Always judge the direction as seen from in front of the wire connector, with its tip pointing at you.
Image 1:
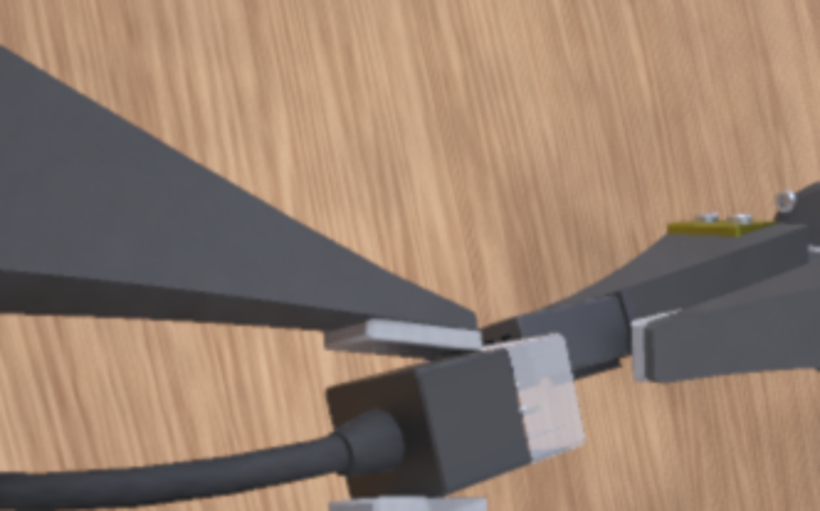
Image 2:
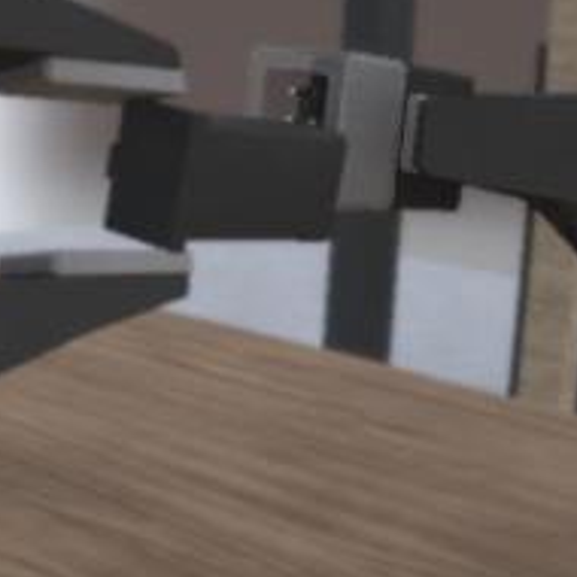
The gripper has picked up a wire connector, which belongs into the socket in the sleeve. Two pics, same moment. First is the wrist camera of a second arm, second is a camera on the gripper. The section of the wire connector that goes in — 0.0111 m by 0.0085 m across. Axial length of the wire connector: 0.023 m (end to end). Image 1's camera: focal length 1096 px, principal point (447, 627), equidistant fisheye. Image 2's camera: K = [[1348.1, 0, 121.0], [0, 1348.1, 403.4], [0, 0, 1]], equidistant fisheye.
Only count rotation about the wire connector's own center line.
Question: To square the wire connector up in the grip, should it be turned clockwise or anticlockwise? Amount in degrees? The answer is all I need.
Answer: 17° clockwise
